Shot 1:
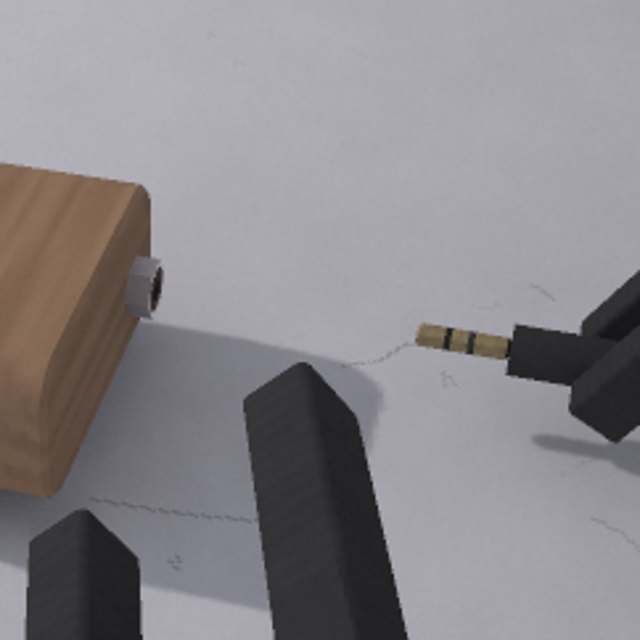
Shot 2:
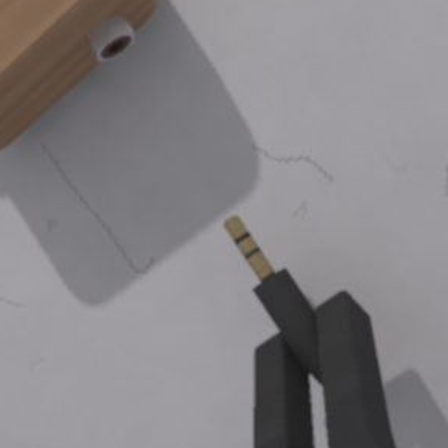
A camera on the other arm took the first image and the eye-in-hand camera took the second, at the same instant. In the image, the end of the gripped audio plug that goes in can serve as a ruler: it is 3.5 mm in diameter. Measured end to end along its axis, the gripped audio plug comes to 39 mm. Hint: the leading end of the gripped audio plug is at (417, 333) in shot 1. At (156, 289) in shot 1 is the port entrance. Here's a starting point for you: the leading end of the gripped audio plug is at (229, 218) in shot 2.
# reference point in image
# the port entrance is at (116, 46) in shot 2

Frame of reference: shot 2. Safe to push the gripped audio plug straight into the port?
Yes. It's lined up and straight, so slide it straight in.
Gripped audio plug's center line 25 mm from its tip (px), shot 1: (585, 362)
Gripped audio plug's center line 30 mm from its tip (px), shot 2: (314, 347)
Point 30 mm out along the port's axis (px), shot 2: (198, 171)
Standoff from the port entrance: 41.0 mm
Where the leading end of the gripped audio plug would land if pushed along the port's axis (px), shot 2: (116, 47)
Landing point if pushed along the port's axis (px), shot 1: (156, 289)
